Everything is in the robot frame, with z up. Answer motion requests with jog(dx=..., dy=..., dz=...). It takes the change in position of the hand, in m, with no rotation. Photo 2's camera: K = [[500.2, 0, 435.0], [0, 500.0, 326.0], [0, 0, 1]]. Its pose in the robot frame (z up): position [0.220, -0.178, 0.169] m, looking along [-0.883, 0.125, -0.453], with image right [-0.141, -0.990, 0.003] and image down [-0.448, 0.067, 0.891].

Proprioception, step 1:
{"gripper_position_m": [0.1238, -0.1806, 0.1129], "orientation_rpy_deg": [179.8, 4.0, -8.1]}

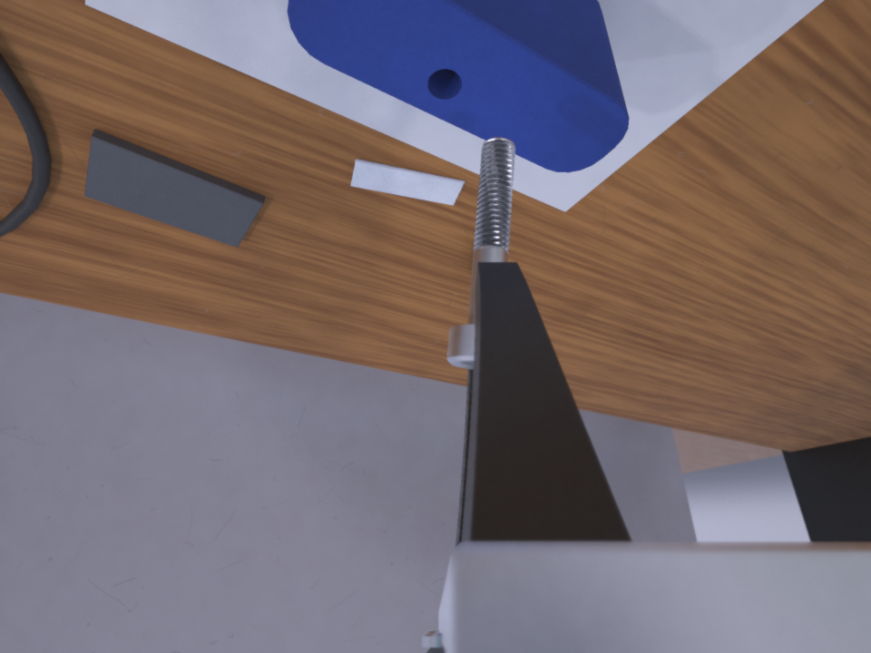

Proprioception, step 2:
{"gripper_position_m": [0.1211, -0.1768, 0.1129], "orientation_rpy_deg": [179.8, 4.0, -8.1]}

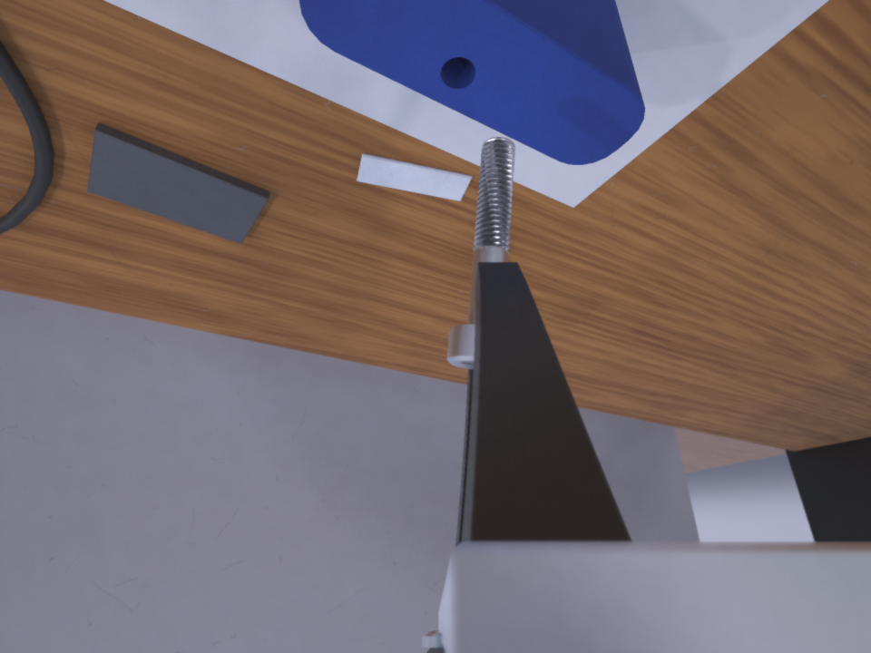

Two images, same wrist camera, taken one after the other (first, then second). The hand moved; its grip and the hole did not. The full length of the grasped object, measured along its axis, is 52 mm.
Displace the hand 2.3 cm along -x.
jog(dx=-0.0230, dy=0.0000, dz=0.0000)
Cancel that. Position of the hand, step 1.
[0.1238, -0.1806, 0.1129]
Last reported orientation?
[179.8, 4.0, -8.1]
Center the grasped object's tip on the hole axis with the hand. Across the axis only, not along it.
jog(dx=0.0021, dy=0.0087, dz=0.0000)
